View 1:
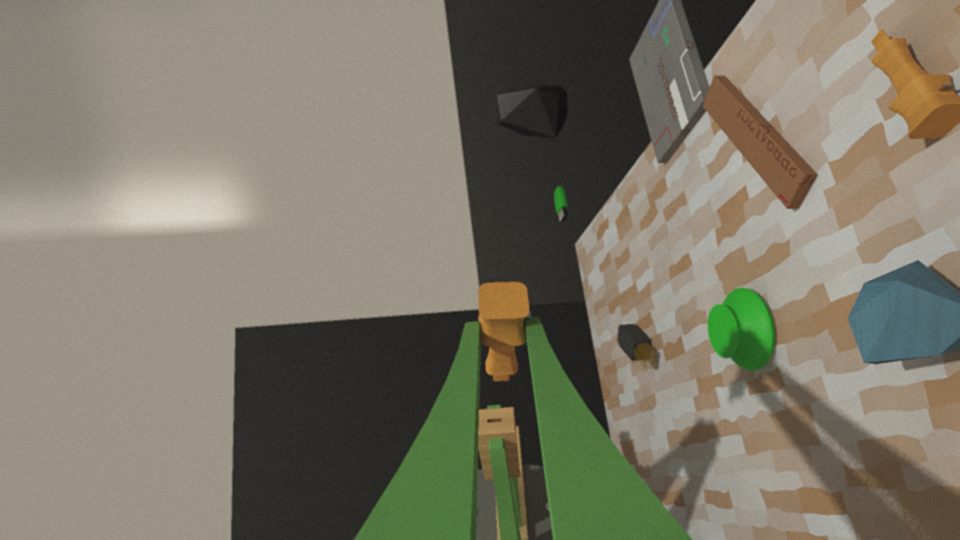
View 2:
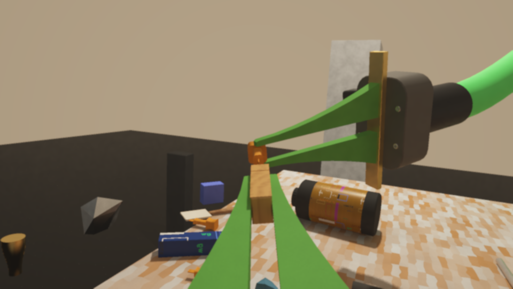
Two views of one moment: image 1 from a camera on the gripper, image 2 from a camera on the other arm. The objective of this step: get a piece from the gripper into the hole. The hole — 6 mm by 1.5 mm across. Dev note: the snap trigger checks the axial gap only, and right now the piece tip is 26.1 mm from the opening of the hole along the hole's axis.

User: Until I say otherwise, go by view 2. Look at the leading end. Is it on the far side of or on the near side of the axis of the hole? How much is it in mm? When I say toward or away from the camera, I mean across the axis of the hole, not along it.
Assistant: Far side, 4.3 mm
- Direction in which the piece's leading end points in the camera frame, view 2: [0.03, 0.23, -0.97]
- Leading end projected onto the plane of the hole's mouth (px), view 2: (259, 182)
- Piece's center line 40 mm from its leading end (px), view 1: (503, 302)
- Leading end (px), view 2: (259, 165)
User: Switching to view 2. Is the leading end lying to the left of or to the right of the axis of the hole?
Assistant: Left
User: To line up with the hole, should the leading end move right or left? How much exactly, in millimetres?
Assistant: Right, 0.9 mm
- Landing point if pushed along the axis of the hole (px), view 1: (506, 416)
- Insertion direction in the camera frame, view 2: [0.00, 0.31, -0.95]
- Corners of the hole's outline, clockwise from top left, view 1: (486, 419), (502, 417), (502, 421), (486, 422)
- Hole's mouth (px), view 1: (494, 420)
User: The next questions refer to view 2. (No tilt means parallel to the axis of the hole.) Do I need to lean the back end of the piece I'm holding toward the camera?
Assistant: Yes.
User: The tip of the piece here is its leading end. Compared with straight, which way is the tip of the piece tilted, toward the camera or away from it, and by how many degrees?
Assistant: Toward the camera, 5°
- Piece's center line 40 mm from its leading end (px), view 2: (256, 150)
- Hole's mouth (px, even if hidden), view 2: (260, 175)
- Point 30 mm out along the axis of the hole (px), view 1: (488, 377)
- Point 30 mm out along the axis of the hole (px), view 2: (260, 157)
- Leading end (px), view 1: (501, 379)
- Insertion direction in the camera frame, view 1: [0.09, 0.68, 0.73]
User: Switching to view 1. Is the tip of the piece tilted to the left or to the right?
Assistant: The tip is tilted to the left.
